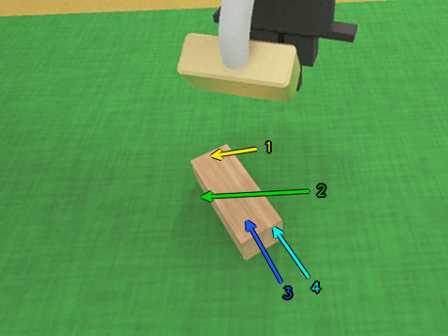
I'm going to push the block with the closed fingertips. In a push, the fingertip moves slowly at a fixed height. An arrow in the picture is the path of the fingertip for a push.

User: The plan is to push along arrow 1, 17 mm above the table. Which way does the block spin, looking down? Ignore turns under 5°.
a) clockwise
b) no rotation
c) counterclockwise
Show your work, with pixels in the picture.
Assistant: The push goes from [255, 149] to [213, 155].
In the picture, it goes mostly left.
The center of mass is at [235, 198]. Projected to the push's height, it's at [234, 194].
The push's line passes above the center of mass.
Pushing left, above the center of mass, turns it counterclockwise.
Answer: c
